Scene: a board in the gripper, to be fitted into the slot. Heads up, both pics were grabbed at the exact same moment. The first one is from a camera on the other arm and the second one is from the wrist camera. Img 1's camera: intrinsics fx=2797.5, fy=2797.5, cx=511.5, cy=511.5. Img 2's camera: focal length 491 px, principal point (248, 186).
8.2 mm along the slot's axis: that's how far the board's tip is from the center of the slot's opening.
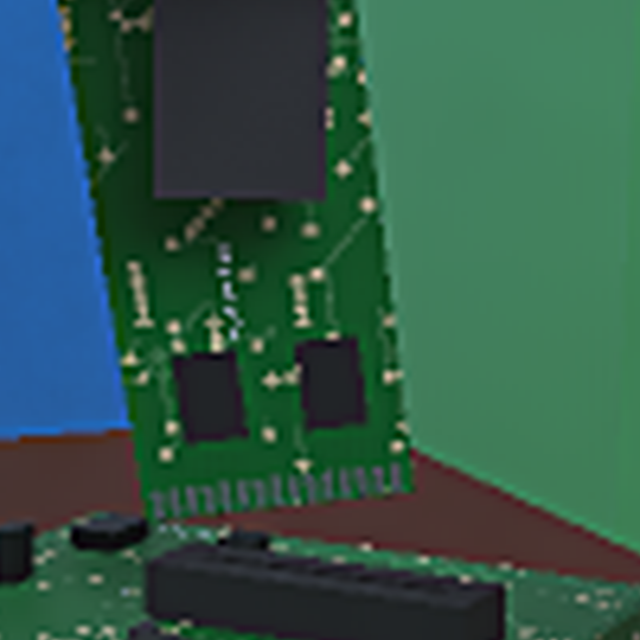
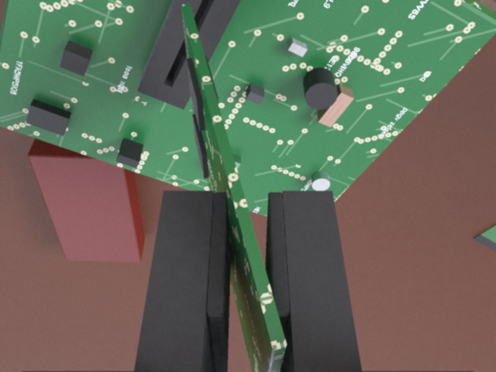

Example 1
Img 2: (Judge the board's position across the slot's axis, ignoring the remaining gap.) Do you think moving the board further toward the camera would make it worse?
No
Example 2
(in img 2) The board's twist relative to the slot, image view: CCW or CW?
CCW
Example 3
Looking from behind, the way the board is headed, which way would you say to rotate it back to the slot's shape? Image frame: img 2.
Clockwise.
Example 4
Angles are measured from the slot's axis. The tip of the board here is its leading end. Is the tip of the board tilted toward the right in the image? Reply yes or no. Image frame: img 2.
no
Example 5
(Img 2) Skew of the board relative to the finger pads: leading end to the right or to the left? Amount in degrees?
13 deg left
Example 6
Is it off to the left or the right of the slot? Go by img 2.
right
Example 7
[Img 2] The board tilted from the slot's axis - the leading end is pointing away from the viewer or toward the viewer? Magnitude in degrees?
5 deg toward
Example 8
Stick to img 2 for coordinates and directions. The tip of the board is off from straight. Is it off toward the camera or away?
toward
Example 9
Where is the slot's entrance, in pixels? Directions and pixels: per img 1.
(323, 573)
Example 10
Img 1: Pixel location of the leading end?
(280, 504)
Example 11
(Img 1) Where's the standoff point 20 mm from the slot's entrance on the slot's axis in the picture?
(325, 407)
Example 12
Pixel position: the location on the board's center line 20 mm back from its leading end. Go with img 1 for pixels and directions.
(258, 350)
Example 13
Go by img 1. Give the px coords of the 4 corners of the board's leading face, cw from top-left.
(147, 516), (414, 486), (414, 492), (146, 523)
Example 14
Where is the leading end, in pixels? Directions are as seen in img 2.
(192, 71)
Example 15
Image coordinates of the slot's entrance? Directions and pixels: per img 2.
(194, 29)
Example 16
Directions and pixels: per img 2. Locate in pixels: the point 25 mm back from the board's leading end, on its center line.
(215, 161)
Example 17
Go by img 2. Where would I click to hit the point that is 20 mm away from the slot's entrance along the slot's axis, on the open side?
(186, 82)
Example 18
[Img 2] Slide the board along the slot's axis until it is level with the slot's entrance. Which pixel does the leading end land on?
(194, 50)
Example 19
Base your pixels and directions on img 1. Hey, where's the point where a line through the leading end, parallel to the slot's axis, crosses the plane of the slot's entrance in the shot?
(280, 571)
